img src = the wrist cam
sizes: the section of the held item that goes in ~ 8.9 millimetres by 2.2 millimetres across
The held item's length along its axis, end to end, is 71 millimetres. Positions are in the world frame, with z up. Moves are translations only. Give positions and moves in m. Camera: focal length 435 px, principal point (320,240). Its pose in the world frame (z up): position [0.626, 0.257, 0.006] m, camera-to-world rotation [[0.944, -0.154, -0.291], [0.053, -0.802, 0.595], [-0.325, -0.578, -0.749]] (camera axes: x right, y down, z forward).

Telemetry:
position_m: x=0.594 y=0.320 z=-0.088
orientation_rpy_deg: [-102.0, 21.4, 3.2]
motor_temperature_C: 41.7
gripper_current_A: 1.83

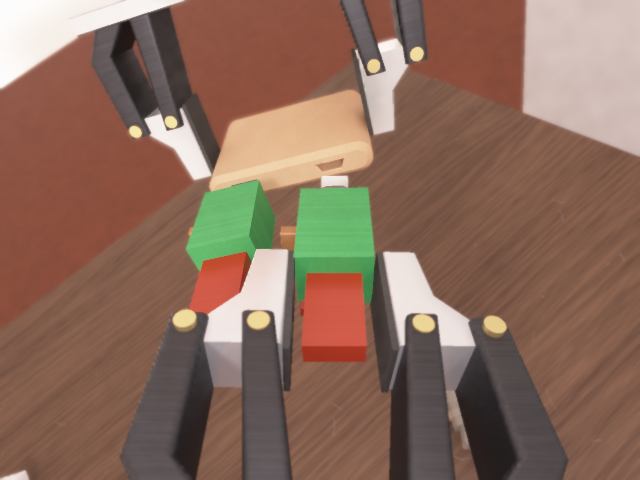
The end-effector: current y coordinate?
0.320

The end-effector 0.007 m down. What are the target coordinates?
x=0.594 y=0.320 z=-0.095
